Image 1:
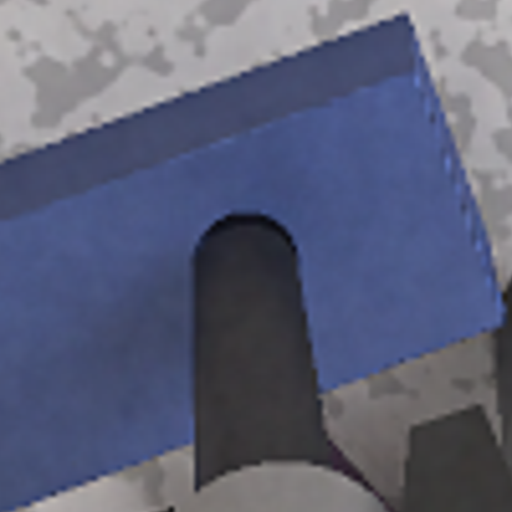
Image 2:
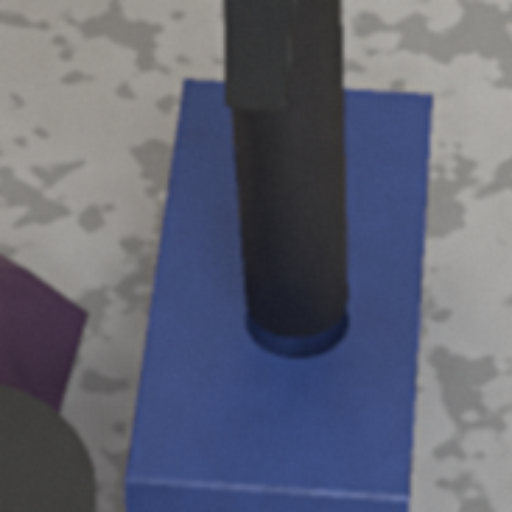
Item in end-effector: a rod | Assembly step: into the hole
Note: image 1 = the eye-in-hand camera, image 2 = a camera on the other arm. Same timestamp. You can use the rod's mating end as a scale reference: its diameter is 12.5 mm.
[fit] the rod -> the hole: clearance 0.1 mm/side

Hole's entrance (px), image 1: [245, 264]
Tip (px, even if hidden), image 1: [244, 273]
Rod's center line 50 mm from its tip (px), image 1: [264, 483]
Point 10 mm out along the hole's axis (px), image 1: [240, 296]
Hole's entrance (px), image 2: [297, 319]
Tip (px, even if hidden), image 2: [297, 304]
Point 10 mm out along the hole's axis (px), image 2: [298, 261]
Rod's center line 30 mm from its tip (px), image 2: [289, 133]
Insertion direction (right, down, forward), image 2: [-0.01, 0.62, 0.78]
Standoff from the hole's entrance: 2.8 mm
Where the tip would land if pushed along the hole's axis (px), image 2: [296, 320]
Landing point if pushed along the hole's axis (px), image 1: [246, 264]

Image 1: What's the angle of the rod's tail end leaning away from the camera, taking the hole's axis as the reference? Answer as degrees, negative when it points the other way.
0

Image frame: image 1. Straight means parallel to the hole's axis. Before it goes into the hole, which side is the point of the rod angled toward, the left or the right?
It's angled toward the left.

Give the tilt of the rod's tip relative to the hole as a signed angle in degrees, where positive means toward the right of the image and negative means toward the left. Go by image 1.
-5°

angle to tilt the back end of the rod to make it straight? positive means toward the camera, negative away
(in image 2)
-5°
